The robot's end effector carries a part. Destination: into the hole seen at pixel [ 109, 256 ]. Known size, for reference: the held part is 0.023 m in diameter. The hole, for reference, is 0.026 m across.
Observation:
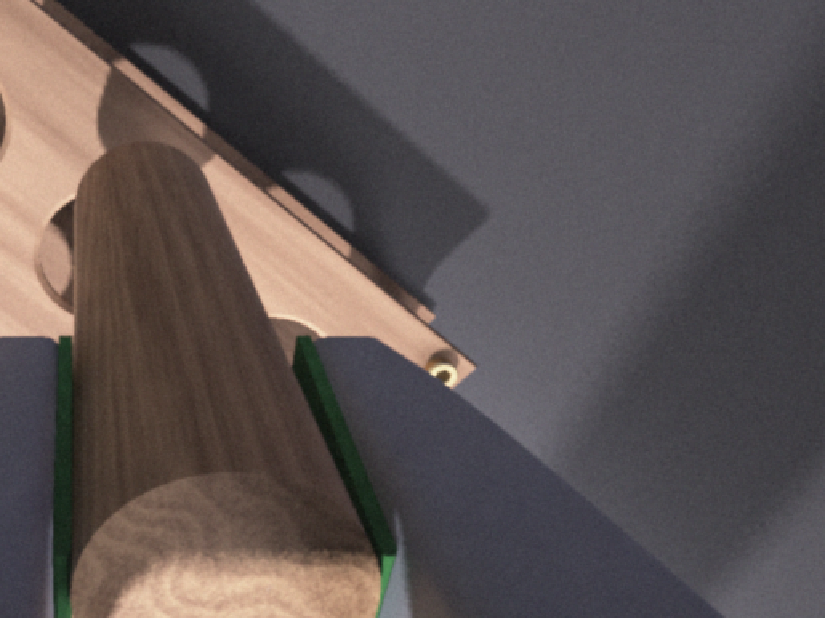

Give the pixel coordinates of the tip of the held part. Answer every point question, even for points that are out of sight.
[143, 206]

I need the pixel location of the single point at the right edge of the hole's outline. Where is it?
[179, 246]

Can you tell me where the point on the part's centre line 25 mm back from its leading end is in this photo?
[160, 286]

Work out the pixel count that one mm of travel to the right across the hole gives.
5.4

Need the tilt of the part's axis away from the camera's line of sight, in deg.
26

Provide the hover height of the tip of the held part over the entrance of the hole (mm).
9.0

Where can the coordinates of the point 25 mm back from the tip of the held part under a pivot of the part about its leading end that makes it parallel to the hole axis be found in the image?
[160, 286]

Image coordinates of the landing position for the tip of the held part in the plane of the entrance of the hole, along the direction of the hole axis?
[139, 184]

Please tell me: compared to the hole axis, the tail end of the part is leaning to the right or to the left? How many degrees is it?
0°

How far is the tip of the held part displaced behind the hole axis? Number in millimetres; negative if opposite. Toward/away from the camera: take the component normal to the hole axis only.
-13.3
